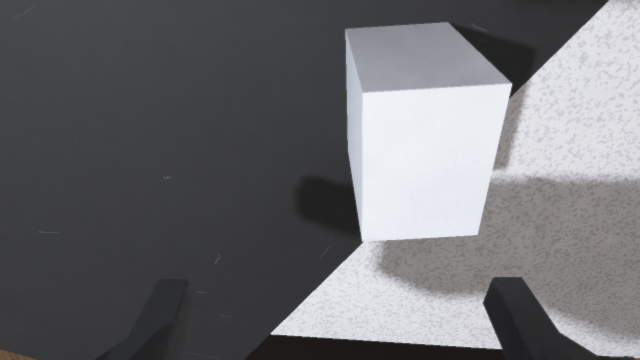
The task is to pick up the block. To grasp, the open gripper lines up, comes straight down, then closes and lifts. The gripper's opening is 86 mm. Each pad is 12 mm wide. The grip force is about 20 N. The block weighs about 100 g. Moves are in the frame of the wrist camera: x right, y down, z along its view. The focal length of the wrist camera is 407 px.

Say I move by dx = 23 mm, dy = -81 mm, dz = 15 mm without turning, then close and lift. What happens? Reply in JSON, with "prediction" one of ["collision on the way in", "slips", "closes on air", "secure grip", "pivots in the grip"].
{"prediction": "secure grip"}

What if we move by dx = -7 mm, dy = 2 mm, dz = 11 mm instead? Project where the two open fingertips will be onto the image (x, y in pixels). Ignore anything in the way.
[180, 290] and [451, 288]

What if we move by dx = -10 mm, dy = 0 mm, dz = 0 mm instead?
[158, 293] and [454, 291]

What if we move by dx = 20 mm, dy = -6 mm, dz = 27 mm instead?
[274, 254] and [512, 253]

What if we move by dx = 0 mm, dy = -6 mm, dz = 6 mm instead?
[198, 266] and [479, 265]

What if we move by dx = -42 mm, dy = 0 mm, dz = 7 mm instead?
[59, 286] and [341, 285]

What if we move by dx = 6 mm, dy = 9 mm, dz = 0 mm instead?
[214, 324] and [508, 321]

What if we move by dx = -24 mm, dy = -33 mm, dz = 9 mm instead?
[123, 177] and [399, 177]

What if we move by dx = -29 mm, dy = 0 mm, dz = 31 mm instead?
[139, 269] and [374, 267]
